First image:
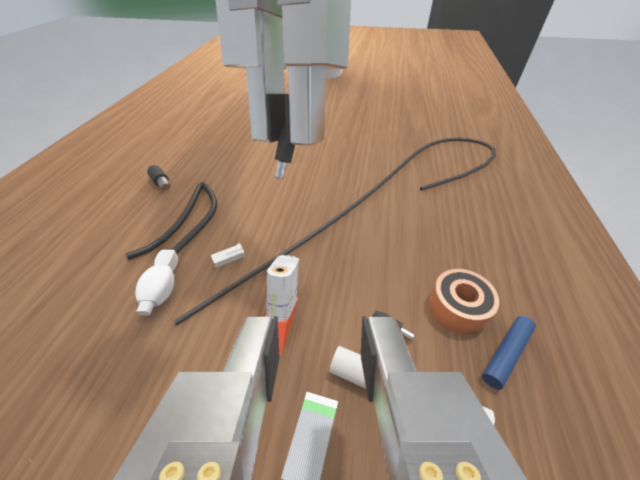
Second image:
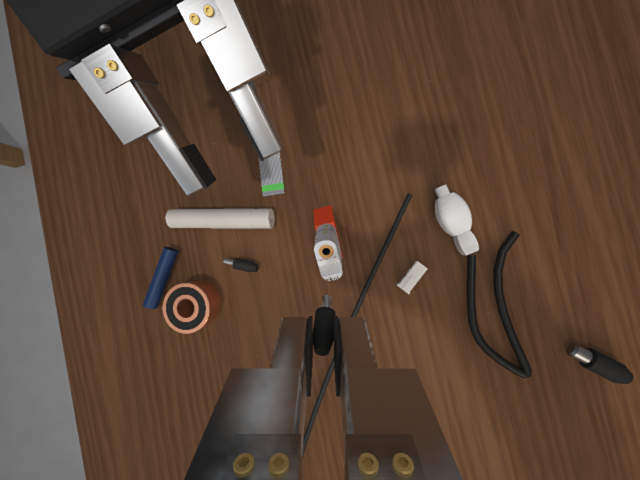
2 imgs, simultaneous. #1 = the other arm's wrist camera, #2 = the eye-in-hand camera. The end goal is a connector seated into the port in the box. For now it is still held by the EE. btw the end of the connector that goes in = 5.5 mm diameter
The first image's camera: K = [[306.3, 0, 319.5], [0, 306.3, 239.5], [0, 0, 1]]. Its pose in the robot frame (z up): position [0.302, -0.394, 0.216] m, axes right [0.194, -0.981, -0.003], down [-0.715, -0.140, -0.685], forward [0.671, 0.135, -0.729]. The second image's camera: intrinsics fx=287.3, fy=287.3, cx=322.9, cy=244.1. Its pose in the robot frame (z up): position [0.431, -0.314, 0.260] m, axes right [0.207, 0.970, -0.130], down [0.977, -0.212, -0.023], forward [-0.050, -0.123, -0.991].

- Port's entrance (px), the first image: [280, 270]
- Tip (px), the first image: [279, 178]
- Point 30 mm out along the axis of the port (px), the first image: [281, 230]
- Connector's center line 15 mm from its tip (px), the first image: [284, 154]
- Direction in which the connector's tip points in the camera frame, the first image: [-0.24, 0.96, 0.16]
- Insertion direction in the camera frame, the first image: [-0.08, 0.93, 0.36]
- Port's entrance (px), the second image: [326, 251]
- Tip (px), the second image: [327, 297]
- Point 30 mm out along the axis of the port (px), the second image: [325, 270]
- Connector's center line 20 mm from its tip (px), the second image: [324, 328]
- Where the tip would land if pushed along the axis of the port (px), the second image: [328, 248]
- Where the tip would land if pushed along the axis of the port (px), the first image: [275, 271]

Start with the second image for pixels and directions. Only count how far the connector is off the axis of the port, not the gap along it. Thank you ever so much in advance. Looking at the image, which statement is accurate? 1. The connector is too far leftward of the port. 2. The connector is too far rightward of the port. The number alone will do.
2

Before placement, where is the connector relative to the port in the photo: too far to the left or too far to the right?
It's too far to the right.

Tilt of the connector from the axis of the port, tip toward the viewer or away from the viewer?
Toward

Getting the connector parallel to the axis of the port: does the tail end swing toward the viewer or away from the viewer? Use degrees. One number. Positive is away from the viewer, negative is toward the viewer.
-15

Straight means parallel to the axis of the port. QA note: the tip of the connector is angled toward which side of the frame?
Right

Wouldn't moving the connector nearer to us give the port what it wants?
No

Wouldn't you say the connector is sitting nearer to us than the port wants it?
Yes

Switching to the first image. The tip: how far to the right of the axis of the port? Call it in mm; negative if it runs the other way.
-3

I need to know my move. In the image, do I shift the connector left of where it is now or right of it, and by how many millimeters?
Right of it, 3 mm
